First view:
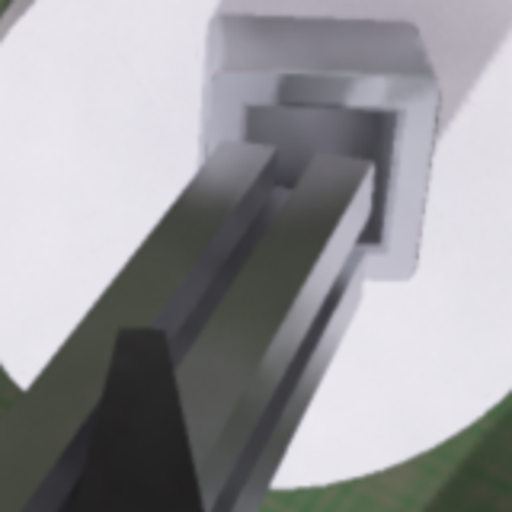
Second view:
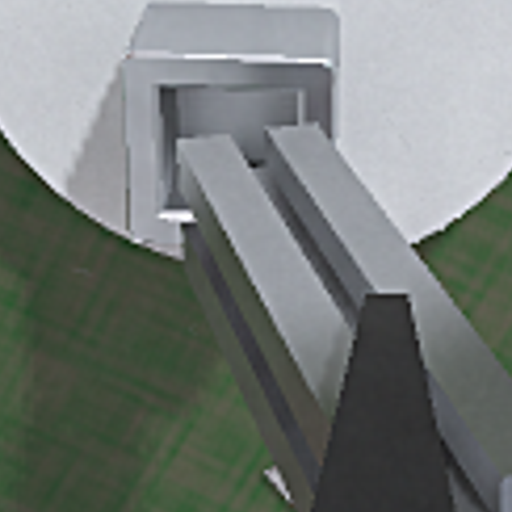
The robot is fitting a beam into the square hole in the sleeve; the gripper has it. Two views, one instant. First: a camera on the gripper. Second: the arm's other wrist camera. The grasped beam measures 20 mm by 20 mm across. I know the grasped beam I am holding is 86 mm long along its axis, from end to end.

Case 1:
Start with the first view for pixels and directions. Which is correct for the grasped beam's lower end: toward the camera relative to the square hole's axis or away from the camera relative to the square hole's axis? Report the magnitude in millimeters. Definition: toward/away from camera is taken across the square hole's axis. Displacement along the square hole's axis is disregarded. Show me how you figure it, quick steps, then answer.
The first view: leading end at [293, 220], square hole at [316, 179]
The second view: leading end at [249, 196], square hole at [228, 155]
Let g be the gap along the axis, d the offset away from the first view's camera, and s the offset to the right in the first view
s ≈ -4.0 mm
In the first view it looks 4.6 mm out along the axis: 0.42 g + 0.91 d + 0.02 s = 4.6
In the second view it looks 5.0 mm out along the axis: 0.43 g - 0.81 d + 0.4 s = 5.0
Solving: g = 13.4 mm, d = -1.0 mm
=> Toward, 1.0 mm

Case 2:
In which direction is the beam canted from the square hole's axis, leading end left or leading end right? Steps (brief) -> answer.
Leading end at [293, 220]
30 mm back along its center line: [226, 326]
If it were straight, that would be at [311, 332]
The difference has a component of 82.6 px left
At about 8.7 px/mm, that's 82.6 / 8.7 = 9.5 mm
Its tail end leans asin(9.5 / 30) = 18° that way, so its leading end points right
=> Right

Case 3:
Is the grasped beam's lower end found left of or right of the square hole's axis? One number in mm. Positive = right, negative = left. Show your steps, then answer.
Leading end at [293, 220], square hole at [316, 179]
Gap along the axis ≈ 13.6 mm
Pushed straight in, it lands at [286, 177]
Its miss has a component of 29.4 px left
Scale that way ≈ 7.3 px/mm
Offset = 29.4 / 7.3 = 4.0 mm
=> -4.0

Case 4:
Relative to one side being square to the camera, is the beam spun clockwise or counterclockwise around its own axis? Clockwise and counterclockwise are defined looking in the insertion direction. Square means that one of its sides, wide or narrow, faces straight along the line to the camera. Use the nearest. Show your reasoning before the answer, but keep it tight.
Across its leading end, its midline runs from [219, 208] to [368, 232]
Square to the camera, that would run from [228, 180] to [358, 260]
So it's rolled about 25° counterclockwise
=> Counterclockwise
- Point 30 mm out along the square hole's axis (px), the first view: [336, 279]
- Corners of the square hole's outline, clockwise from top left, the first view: [248, 107], [399, 113], [381, 248], [237, 242]
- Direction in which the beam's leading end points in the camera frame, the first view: [0.36, -0.46, 0.81]
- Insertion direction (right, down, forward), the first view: [0.04, -0.48, 0.87]
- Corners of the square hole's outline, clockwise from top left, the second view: [158, 89], [297, 94], [296, 218], [162, 213]
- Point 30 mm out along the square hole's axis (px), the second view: [207, 250]
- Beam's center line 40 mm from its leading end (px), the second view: [331, 333]
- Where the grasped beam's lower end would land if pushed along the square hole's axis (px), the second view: [256, 156]

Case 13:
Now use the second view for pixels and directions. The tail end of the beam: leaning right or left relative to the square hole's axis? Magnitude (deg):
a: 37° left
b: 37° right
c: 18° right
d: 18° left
c

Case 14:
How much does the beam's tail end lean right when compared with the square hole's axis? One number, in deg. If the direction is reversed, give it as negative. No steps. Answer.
18
